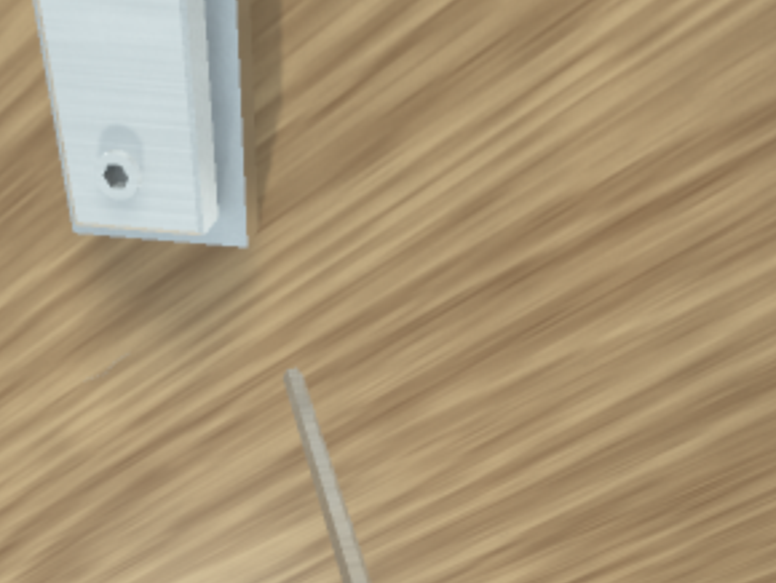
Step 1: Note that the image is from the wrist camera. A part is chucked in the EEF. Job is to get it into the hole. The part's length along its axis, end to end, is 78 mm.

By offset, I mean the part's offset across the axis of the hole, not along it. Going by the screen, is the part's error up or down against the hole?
The error is down on the screen.
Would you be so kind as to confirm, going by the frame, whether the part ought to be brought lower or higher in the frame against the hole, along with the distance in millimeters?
Higher, 32.3 mm
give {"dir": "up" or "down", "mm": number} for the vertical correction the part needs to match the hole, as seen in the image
{"dir": "up", "mm": 32.3}
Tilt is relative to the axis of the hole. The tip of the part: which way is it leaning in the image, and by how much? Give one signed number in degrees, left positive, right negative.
16.8°
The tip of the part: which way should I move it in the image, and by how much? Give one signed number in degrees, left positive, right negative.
-16.8°
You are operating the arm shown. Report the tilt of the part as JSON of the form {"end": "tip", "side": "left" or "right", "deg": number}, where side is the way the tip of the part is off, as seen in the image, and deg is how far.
{"end": "tip", "side": "left", "deg": 16.8}
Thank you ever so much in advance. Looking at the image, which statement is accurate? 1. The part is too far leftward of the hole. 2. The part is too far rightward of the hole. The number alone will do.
2
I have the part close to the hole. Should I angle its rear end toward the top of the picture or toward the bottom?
Top
